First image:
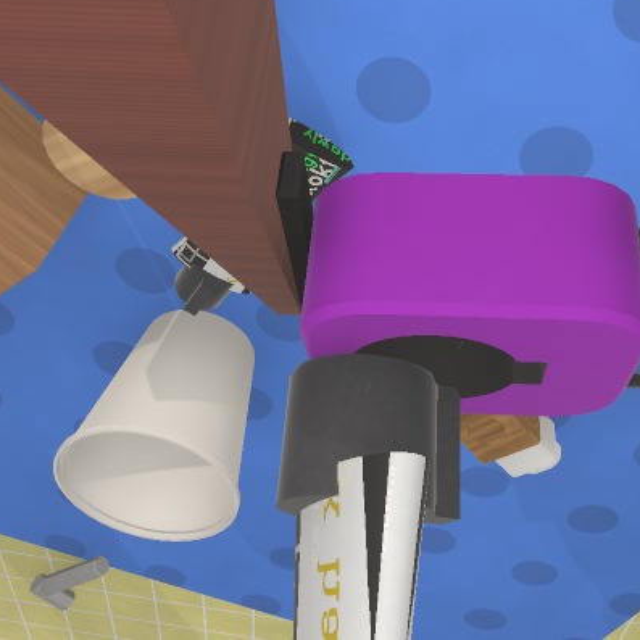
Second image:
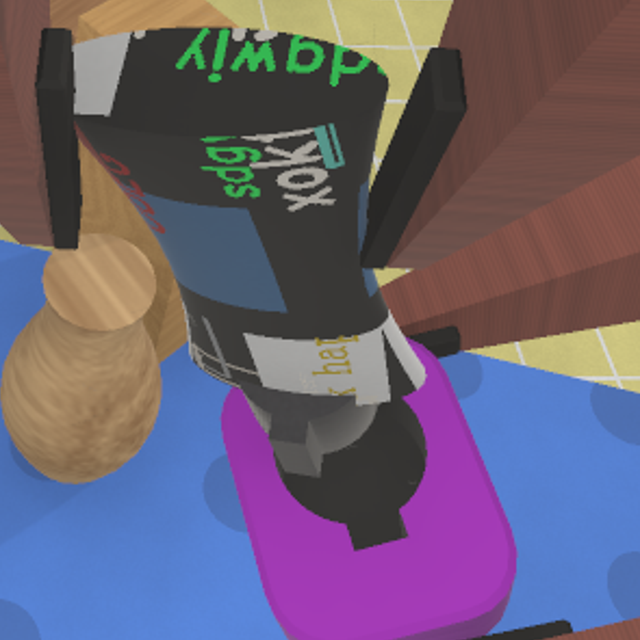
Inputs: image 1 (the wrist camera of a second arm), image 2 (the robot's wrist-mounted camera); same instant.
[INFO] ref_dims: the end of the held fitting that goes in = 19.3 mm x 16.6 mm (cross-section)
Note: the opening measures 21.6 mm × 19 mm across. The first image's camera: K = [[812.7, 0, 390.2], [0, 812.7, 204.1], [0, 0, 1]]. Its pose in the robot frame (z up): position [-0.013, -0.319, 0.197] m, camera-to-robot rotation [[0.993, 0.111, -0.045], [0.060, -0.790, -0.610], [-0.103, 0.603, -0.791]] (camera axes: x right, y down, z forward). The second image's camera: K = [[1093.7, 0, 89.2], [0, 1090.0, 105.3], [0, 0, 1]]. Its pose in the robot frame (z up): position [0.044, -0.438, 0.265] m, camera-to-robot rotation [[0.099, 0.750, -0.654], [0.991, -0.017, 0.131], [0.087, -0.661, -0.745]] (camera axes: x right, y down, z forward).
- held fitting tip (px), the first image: [364, 378]
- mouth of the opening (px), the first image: [433, 370]
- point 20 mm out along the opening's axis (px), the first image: [427, 565]
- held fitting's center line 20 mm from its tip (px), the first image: [351, 571]
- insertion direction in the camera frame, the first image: [0.06, -0.84, 0.54]
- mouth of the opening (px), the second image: [348, 446]
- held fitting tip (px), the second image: [314, 392]
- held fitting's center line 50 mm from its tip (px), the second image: [248, 211]
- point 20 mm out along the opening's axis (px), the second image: [337, 389]
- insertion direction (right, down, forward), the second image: [0.25, 0.57, 0.78]
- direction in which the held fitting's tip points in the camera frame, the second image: [0.29, 0.55, 0.79]
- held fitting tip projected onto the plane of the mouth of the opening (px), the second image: [314, 393]
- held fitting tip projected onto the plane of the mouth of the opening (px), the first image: [364, 374]

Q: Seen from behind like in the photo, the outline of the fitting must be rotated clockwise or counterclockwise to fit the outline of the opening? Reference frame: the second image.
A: counterclockwise

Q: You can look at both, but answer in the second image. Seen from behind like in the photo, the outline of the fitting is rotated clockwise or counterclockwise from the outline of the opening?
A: clockwise

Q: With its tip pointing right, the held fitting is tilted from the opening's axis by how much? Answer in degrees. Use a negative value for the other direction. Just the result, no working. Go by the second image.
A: +2

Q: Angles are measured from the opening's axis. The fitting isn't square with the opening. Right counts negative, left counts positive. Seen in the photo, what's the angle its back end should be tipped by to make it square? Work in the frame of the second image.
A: -2°

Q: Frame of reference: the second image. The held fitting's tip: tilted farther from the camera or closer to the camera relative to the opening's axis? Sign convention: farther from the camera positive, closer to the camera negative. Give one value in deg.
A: +1

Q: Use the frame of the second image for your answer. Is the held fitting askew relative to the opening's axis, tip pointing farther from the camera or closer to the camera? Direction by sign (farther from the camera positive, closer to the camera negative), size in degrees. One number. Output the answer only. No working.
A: +1

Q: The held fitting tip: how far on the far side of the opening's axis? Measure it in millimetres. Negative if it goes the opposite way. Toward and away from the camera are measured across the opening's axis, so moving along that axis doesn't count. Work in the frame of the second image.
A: +8
